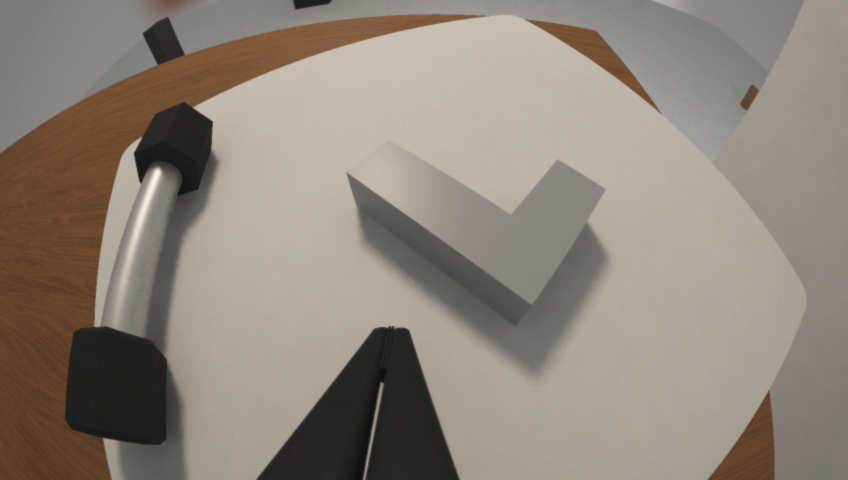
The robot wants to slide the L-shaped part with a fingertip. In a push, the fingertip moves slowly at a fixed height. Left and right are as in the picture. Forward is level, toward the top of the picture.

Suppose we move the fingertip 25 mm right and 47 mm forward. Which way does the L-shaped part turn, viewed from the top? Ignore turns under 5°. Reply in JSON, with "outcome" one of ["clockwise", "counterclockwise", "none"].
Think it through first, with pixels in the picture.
The push goes from (391, 332) to (457, 222).
In the picture, it goes mostly up.
The center of mass is at (482, 223).
The push's line passes left of the center of mass.
Pushing up, left of the center of mass, turns it clockwise.
Answer: {"outcome": "clockwise"}

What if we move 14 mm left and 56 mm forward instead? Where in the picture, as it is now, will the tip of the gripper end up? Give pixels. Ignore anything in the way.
(366, 207)
